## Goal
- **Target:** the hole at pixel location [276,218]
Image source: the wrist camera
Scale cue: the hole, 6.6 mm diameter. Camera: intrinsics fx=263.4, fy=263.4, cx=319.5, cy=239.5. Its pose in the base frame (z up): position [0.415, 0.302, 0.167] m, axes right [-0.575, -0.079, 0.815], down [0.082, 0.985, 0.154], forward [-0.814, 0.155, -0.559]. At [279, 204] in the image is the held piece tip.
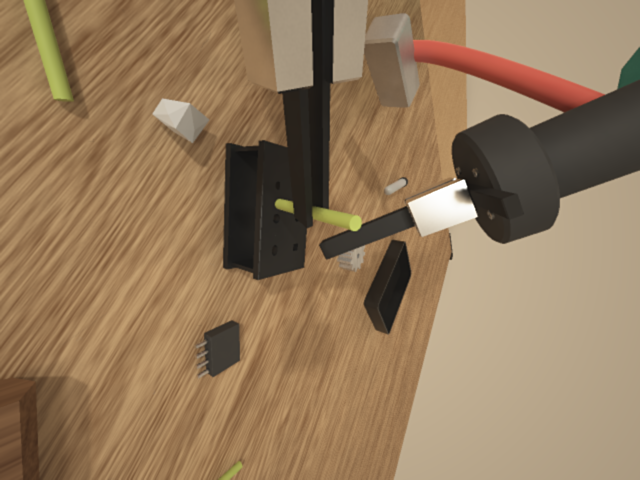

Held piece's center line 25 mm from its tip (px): [298, 208]
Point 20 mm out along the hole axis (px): [298, 222]
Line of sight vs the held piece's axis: 24.9 degrees
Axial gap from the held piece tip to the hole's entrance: 9 mm
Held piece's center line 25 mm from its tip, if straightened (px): [310, 207]
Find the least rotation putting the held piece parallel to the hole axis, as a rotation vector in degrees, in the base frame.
[3, -22, 0]
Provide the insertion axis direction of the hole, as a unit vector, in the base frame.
[0.00, 0.00, -1.00]
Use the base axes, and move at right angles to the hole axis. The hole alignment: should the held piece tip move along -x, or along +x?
-x
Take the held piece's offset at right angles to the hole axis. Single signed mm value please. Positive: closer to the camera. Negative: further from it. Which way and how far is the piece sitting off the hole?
8
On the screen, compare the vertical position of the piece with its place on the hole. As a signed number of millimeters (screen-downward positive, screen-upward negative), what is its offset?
-10 mm
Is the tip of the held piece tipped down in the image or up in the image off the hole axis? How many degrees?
4.3 degrees up
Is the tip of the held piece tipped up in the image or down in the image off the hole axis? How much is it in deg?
4.3 degrees up
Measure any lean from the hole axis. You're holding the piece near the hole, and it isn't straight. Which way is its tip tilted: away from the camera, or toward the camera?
away
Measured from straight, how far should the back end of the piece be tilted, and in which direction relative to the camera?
21.5°, away from the camera
